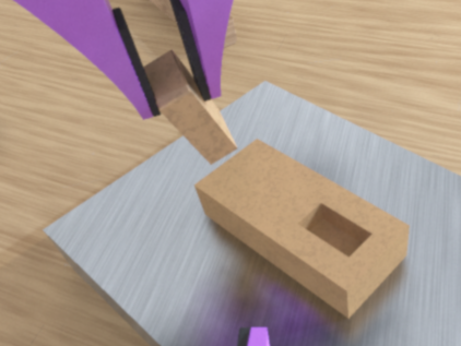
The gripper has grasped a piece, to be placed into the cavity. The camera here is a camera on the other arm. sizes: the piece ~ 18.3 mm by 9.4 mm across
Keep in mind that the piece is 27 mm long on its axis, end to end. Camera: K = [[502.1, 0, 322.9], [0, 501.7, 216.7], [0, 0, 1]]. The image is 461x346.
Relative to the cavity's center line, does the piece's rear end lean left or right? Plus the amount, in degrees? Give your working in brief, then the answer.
Lower end at (215, 137)
20 mm back along its center line: (180, 96)
If it were straight, that would be at (198, 81)
The difference has a component of 20.2 px left
At about 3.7 px/mm, that's 20.2 / 3.7 = 5.5 mm
Its rear end leans asin(5.5 / 20) = 16° that way, so its lower end points right
=> 16 degrees left
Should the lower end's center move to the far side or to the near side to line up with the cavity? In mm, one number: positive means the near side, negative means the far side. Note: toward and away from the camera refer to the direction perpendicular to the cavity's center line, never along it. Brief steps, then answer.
Lower end at (215, 137), cavity at (334, 228)
Gap along the axis ≈ 12.7 mm
Pushed straight in, it lands at (224, 167)
Its miss has a component of 81.5 px to the far side
Scale that way ≈ 2.36 px/mm
Offset = 81.5 / 2.36 = 34.5 mm
=> 34.5
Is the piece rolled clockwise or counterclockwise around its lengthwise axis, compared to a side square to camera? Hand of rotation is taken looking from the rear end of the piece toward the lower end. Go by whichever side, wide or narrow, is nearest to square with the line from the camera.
clockwise
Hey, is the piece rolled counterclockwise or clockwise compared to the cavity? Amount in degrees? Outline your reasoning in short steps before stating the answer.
Across its lower end, its midline runs from (203, 144) to (227, 129)
Matched to the cavity, that would run from (206, 147) to (224, 126)
So it's rolled about 25° clockwise
=> 25 degrees clockwise
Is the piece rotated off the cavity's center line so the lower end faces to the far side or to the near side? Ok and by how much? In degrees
11 degrees to the far side
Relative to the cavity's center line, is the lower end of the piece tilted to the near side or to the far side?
far side
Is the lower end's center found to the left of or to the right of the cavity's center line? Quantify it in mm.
28.8 mm left
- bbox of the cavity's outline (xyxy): [297, 202, 372, 257]
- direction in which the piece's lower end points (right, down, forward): [0.29, 0.42, 0.86]
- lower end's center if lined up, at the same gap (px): (331, 198)
